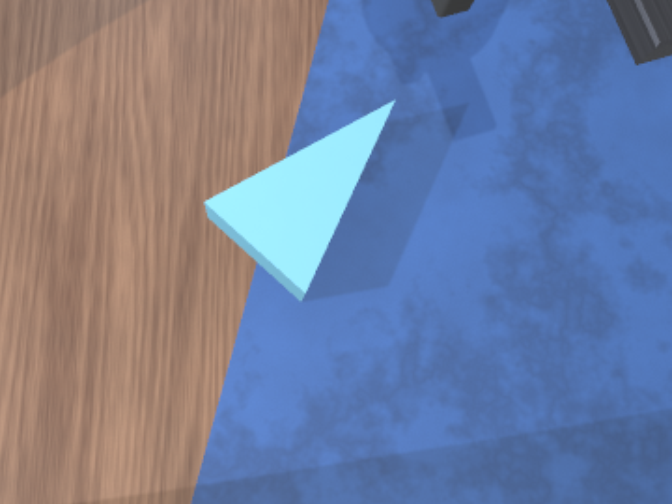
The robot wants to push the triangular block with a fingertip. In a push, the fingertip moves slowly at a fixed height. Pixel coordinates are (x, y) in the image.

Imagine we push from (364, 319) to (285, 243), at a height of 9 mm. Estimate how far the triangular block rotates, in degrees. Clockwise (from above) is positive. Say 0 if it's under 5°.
30
